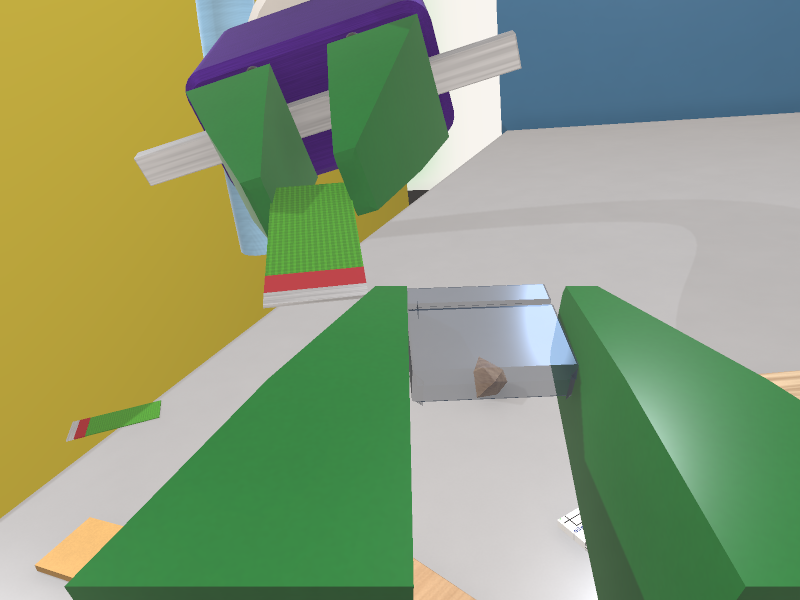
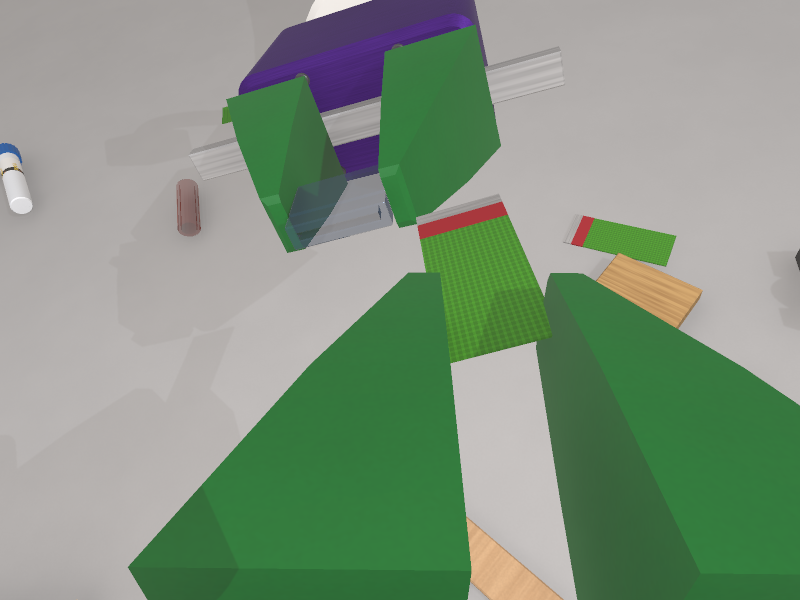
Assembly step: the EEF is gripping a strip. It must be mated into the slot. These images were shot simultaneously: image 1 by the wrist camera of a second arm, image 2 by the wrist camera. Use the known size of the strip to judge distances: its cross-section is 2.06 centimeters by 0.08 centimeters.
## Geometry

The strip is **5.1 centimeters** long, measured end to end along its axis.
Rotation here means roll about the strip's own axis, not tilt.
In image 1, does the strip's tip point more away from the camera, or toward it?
toward
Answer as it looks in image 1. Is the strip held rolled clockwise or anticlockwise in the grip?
clockwise
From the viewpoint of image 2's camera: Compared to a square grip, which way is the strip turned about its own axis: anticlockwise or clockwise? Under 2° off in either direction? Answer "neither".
anticlockwise
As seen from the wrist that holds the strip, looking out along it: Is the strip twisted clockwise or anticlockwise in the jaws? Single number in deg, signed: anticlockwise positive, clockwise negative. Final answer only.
16
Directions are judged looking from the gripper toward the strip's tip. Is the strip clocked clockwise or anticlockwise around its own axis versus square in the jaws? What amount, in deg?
anticlockwise, 16°
